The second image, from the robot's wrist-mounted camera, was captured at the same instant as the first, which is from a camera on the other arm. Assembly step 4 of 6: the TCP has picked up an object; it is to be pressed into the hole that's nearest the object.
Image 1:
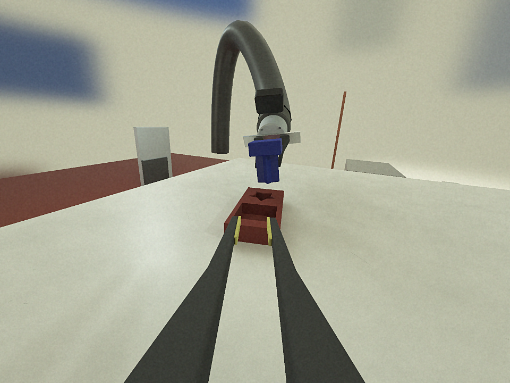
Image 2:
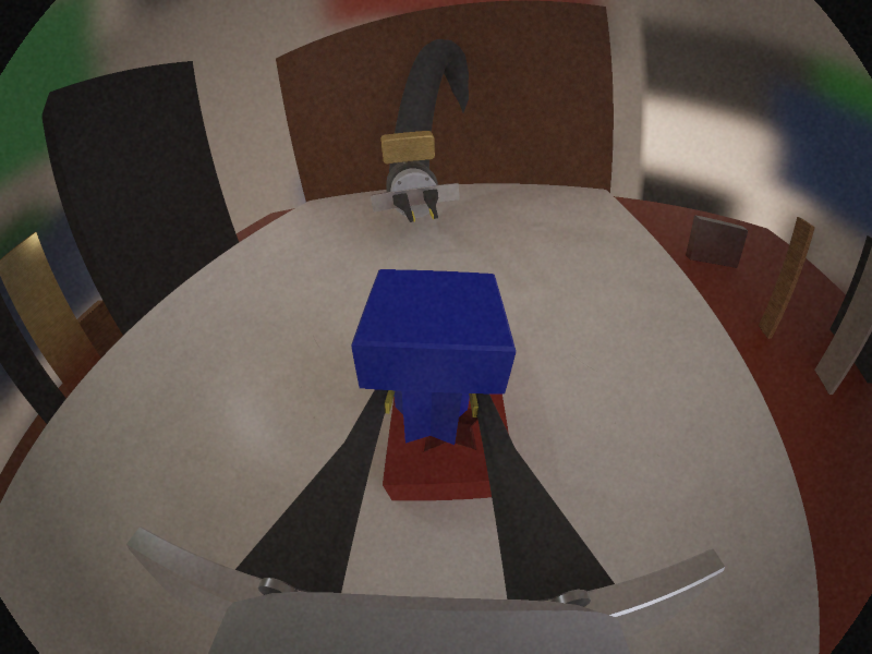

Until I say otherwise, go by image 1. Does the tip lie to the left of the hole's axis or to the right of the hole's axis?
Right
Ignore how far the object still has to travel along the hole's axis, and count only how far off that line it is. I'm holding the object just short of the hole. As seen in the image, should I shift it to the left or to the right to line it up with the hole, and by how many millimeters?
To the left, 7.8 mm
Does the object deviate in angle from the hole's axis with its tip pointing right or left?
Right
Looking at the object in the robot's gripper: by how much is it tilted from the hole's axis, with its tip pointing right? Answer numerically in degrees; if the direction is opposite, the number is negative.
8
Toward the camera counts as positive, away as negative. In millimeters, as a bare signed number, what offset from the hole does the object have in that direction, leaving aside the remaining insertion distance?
-12.3
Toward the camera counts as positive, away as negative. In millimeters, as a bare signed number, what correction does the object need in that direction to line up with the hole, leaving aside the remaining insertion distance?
12.3
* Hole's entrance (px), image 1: [262, 195]
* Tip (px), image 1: [268, 181]
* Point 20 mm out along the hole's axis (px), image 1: [263, 183]
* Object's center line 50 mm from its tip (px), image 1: [266, 149]
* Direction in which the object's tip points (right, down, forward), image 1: [0.09, 0.95, 0.29]
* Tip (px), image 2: [430, 418]
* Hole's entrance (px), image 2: [448, 421]
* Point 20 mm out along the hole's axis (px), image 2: [445, 397]
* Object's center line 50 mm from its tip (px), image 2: [434, 333]
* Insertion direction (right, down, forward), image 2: [0.11, 0.78, 0.62]
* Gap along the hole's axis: 20.5 mm
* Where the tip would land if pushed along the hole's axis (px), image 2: [435, 442]
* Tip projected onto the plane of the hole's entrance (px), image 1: [268, 193]
